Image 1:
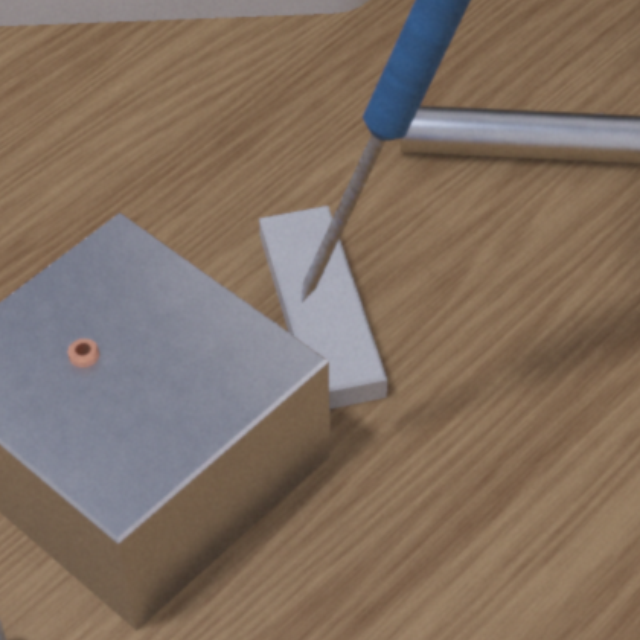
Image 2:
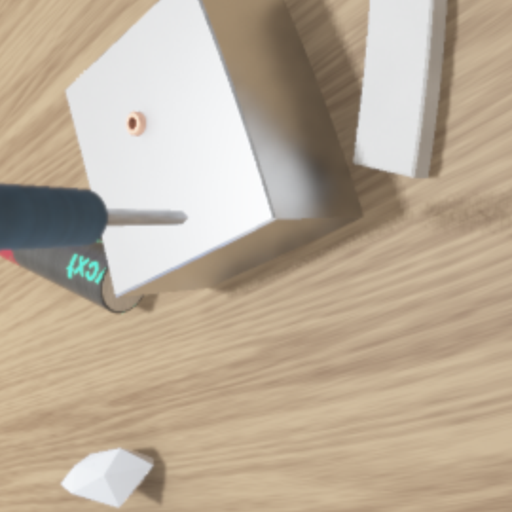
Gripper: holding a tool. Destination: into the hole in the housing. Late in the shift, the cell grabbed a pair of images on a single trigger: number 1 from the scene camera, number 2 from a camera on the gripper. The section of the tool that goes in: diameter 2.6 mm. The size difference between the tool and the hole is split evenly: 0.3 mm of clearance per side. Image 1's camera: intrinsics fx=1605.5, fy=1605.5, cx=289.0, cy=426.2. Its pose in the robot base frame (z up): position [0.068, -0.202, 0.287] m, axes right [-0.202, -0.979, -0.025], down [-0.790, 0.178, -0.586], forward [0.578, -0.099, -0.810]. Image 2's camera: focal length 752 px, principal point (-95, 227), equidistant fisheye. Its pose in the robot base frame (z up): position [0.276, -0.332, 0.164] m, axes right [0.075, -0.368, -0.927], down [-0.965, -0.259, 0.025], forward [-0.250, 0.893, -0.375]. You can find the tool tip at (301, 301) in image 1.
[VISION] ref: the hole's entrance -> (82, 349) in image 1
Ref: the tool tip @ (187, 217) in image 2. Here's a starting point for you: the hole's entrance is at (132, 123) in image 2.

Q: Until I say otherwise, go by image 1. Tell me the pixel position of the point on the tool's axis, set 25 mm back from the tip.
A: (354, 190)
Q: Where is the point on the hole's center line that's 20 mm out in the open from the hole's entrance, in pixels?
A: (68, 278)
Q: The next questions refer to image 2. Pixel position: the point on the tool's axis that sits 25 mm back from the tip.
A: (127, 217)
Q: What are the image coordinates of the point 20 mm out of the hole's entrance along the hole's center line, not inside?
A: (61, 119)
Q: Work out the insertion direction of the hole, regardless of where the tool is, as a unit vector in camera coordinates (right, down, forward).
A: [0.93, -0.02, 0.37]
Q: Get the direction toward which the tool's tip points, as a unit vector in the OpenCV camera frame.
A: [0.69, -0.01, 0.73]
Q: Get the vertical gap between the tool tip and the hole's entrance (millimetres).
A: 17
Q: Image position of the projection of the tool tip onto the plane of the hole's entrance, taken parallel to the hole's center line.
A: (249, 216)
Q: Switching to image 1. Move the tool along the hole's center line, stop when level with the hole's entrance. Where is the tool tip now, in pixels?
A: (303, 360)
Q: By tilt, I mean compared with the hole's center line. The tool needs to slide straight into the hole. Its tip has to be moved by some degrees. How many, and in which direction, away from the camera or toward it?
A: 9 degrees, away from the camera.
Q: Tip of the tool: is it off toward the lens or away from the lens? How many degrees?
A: Toward the lens, 9°
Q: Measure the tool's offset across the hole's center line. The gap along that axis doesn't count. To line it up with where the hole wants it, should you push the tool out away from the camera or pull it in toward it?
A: Push out
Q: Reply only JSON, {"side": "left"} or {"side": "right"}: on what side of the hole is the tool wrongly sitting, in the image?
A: {"side": "right"}
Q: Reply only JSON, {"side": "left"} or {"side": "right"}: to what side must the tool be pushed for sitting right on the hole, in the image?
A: {"side": "left"}
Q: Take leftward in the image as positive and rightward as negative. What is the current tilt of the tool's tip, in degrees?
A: 23°
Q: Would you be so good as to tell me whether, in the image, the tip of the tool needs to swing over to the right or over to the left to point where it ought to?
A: It needs to swing 23° over to the right.
